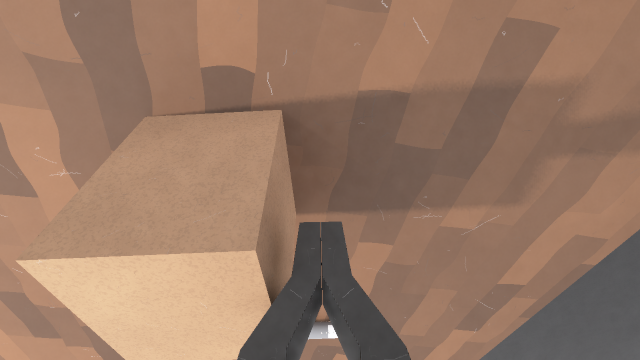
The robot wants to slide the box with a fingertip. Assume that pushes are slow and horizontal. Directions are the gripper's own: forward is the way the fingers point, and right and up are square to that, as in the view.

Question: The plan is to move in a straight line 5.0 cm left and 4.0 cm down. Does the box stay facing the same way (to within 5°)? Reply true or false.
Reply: false

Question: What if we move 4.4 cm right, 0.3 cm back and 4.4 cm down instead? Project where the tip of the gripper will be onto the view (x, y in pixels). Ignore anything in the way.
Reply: (403, 293)

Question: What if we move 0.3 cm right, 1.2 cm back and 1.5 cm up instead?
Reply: (327, 237)

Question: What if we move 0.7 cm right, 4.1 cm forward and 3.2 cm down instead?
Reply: (332, 219)

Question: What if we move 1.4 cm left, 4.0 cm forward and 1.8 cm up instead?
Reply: (292, 155)

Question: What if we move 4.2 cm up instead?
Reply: (320, 164)

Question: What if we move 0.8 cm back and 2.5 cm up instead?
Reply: (320, 211)

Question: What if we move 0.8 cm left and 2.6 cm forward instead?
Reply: (304, 199)
